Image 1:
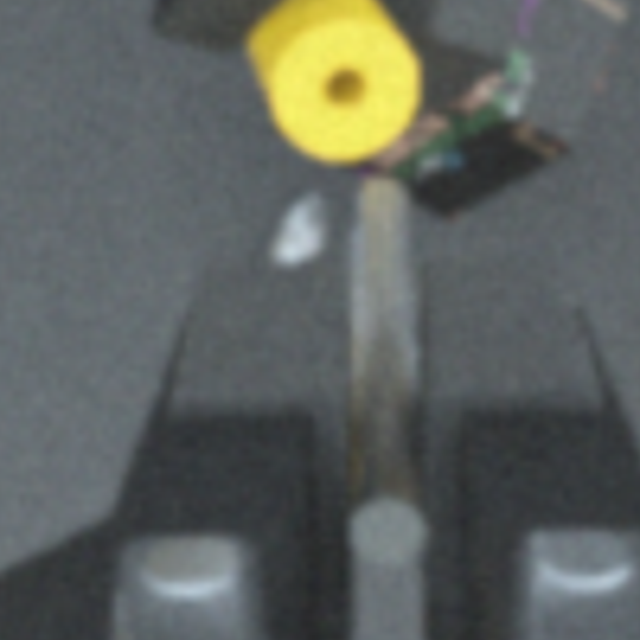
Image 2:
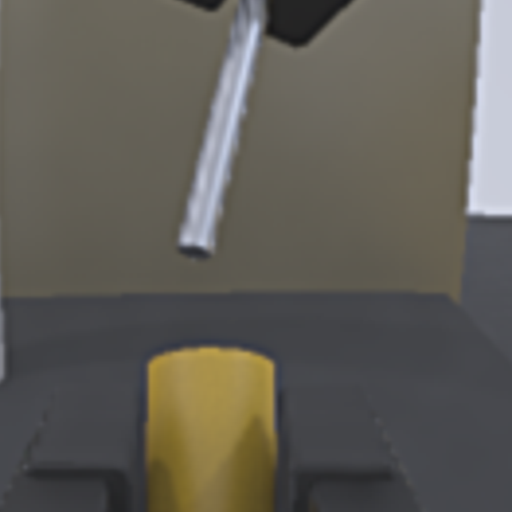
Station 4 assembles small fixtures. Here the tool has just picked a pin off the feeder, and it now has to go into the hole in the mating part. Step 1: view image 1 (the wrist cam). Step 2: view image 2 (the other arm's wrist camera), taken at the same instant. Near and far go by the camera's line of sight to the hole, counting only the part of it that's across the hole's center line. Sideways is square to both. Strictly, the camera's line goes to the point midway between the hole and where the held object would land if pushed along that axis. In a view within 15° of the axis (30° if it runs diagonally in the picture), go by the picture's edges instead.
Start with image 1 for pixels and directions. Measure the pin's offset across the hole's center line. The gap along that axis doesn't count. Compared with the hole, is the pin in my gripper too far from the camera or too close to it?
It's too far from the camera.

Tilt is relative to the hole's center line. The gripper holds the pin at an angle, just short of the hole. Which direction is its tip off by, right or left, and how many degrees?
Right, 8 degrees

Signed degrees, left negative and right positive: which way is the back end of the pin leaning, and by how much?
-8°

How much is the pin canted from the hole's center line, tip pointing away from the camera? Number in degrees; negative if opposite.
8

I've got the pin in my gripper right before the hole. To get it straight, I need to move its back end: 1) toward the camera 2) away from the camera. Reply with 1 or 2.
2
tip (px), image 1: [381, 200]
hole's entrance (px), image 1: [346, 89]
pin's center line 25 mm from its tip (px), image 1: [383, 295]
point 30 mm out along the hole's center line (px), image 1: [404, 196]
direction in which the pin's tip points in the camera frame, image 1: [-0.01, -0.46, 0.89]
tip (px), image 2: [194, 251]
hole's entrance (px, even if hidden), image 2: [211, 367]
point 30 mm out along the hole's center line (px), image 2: [211, 157]
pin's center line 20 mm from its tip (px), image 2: [224, 128]
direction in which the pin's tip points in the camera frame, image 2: [-0.21, 0.96, -0.18]
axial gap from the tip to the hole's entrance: 18.1 mm
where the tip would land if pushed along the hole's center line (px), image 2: [193, 378]
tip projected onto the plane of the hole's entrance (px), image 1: [349, 136]
